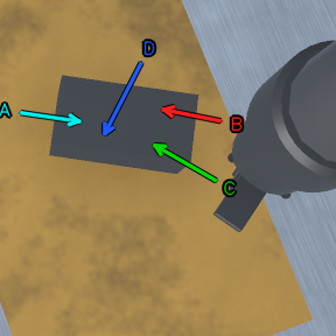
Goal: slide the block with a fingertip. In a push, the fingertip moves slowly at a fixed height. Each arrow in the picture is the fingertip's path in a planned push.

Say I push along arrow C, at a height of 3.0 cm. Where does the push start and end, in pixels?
From [215, 180] to [155, 145]

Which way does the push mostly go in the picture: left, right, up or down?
left

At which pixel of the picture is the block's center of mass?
[121, 126]

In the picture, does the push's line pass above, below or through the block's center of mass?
Through it

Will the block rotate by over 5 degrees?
No.
